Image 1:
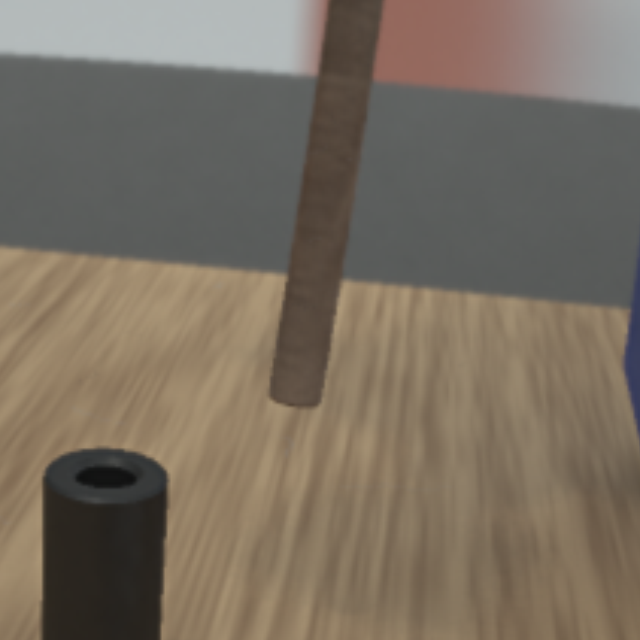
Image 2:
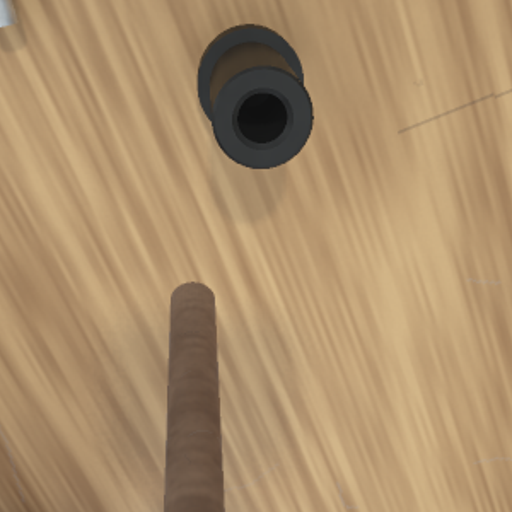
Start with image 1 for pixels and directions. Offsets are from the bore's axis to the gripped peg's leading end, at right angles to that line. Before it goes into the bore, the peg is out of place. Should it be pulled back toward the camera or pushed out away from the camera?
Pulled back
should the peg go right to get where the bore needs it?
no
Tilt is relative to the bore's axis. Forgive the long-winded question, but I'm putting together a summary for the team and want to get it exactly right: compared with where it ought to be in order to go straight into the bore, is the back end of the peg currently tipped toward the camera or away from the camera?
Away
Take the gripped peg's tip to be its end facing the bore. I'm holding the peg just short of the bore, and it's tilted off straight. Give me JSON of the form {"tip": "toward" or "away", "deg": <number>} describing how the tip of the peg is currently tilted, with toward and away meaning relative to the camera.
{"tip": "toward", "deg": 10}
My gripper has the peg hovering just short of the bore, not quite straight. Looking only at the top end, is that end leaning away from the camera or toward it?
Away from the camera.
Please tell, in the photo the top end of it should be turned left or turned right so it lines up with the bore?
left
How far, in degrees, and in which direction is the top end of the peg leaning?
5° to the right
